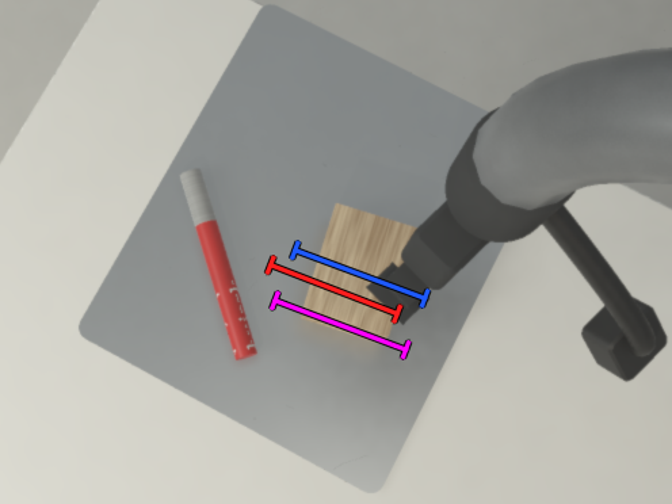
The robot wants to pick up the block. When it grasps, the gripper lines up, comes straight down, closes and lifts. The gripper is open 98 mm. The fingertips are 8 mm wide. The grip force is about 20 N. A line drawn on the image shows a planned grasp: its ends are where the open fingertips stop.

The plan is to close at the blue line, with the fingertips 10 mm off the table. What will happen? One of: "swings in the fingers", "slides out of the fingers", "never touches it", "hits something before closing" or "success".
success
